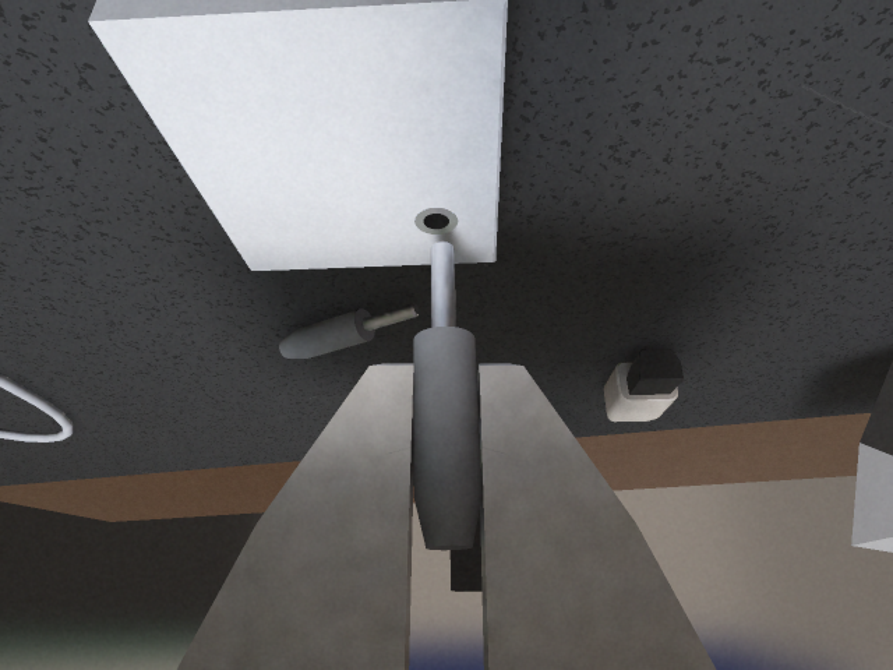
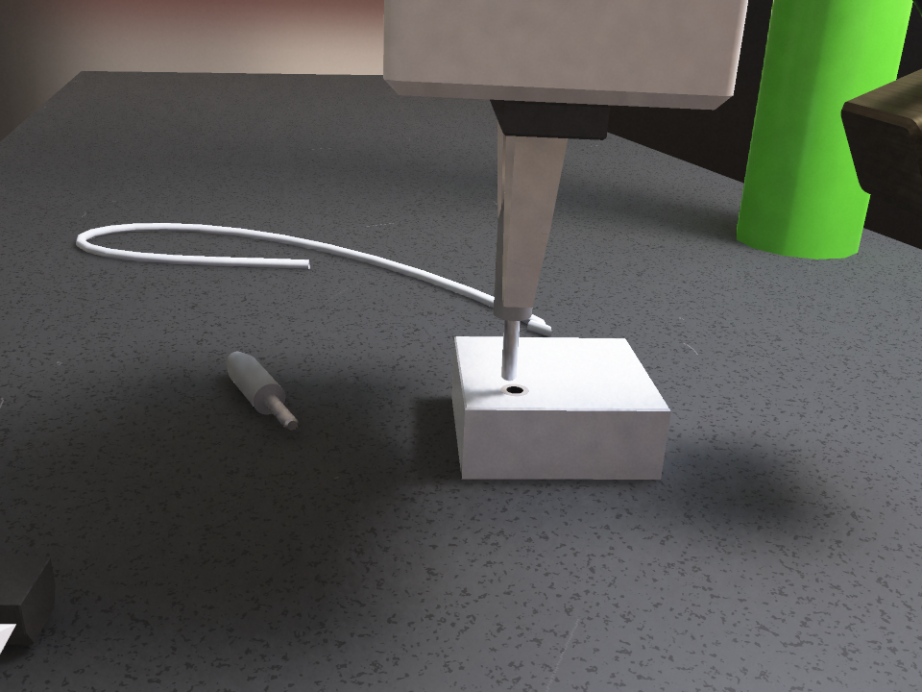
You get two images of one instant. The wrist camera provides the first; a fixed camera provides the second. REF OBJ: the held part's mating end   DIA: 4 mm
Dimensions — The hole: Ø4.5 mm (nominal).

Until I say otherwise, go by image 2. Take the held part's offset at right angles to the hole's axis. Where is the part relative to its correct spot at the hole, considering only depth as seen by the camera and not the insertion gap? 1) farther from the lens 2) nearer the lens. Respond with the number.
2
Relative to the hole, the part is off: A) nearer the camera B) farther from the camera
A
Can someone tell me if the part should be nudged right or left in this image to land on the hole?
It should be nudged right.
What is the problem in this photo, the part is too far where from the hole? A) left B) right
A
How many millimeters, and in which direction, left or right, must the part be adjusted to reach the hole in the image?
1.8 mm, right
